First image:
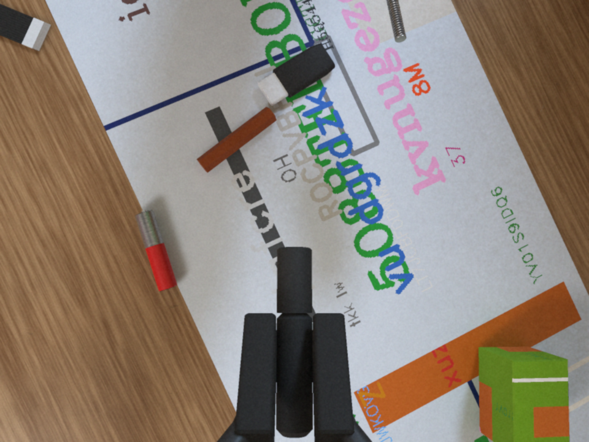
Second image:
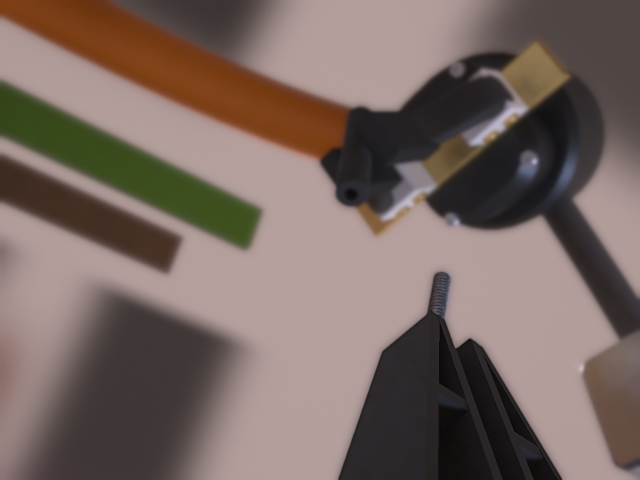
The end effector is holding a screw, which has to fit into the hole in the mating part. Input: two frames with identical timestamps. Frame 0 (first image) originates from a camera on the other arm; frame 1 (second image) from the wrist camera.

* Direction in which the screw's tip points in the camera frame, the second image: [0.25, -0.64, 0.73]
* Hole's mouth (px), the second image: (351, 194)
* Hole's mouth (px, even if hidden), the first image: (294, 248)
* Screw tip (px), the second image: (442, 277)
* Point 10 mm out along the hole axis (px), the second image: (347, 218)
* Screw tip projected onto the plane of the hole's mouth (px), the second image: (433, 122)
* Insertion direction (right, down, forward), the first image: [0.00, 0.99, -0.17]
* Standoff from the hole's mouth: 52.5 mm
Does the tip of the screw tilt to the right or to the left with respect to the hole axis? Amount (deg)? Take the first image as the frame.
8 degrees right
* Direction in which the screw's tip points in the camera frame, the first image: [0.14, 0.96, -0.23]
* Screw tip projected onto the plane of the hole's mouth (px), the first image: (408, 248)
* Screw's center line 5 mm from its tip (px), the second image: (438, 299)
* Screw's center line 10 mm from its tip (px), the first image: (393, 5)
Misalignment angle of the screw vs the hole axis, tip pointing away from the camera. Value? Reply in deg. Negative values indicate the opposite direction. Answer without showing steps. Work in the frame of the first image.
-3
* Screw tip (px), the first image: (400, 39)
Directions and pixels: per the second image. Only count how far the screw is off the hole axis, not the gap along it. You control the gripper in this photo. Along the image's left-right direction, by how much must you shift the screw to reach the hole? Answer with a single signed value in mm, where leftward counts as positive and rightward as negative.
+17.9 mm
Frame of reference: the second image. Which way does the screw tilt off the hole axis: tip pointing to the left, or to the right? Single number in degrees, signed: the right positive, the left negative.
+8
